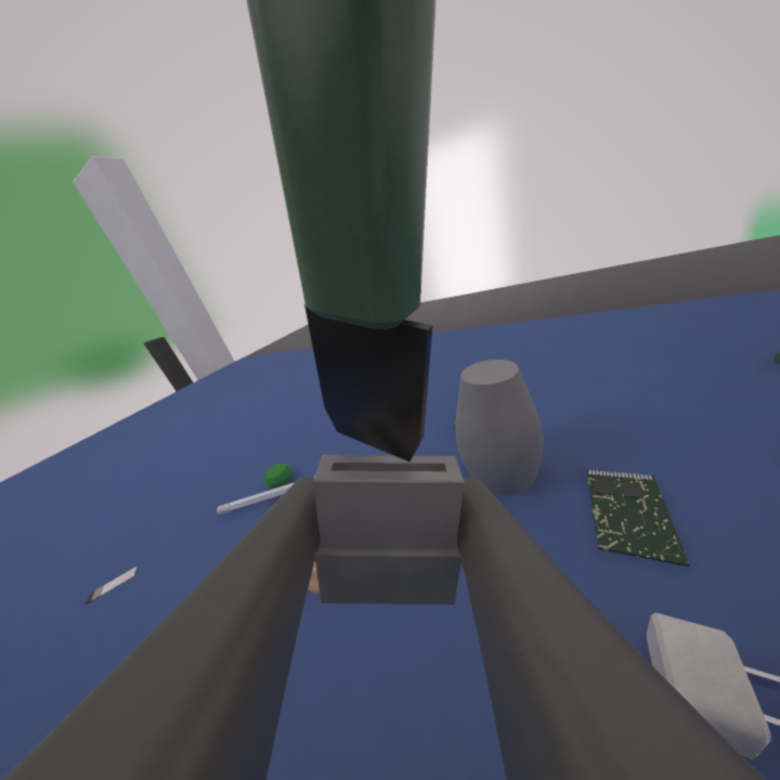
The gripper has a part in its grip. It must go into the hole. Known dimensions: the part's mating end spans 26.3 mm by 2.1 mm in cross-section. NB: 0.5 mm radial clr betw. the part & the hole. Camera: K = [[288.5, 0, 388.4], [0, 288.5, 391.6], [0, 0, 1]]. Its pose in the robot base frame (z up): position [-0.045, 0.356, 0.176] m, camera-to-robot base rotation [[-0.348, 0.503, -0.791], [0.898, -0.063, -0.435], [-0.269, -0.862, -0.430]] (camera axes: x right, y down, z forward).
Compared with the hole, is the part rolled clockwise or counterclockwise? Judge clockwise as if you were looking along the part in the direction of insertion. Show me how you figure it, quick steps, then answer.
Across its tip, its midline runs from (338, 430) to (410, 460)
Matched to the hole, that would run from (330, 445) to (414, 444)
So it's rolled about 29° clockwise
=> Clockwise
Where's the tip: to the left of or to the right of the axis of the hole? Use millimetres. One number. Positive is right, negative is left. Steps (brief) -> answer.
Tip at (372, 445), hole at (388, 466)
Gap along the axis ≈ 2.6 mm
Pushed straight in, it lands at (372, 453)
Its miss has a component of 16.3 px left
Scale that way ≈ 4.03 px/mm
Offset = 16.3 / 4.03 = 4.0 mm
=> -4.0
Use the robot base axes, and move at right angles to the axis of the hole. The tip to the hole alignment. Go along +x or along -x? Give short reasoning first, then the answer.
Move right ≈ 4.0 mm, along [-0.37, 0.88, -0.28]
Move to the far side ≈ -5.5 mm, along [-0.92, -0.40, -0.04]
x: 4.0 × -0.37 + -5.5 × -0.92 = 3.6 mm
=> +x
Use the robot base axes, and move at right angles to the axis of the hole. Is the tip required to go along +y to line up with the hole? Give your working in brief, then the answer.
Move right ≈ 4.0 mm, along [-0.37, 0.88, -0.28]
Move to the far side ≈ -5.5 mm, along [-0.92, -0.40, -0.04]
y: 4.0 × 0.88 + -5.5 × -0.4 = 5.7 mm
=> Yes
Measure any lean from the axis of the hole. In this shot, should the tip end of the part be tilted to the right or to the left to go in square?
It should be tilted to the left.
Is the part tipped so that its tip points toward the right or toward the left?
Its tip points toward the right.
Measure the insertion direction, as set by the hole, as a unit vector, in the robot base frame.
[0.15, -0.24, -0.96]
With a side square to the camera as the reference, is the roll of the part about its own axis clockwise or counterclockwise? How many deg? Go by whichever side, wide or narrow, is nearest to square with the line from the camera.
Clockwise, 35°
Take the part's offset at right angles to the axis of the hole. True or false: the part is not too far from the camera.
False
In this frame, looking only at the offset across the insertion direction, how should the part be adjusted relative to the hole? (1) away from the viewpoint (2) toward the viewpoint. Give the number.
2
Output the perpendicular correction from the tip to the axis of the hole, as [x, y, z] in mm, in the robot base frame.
[3.5, 5.8, -0.9]
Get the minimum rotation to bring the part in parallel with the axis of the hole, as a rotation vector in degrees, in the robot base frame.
[3, -12, 4]
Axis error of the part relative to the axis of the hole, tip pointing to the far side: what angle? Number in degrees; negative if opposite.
13
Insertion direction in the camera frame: [-0.01, 0.92, 0.40]
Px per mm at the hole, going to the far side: 2.7
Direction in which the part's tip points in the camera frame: [0.02, 0.80, 0.60]
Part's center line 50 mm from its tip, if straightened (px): (367, 215)
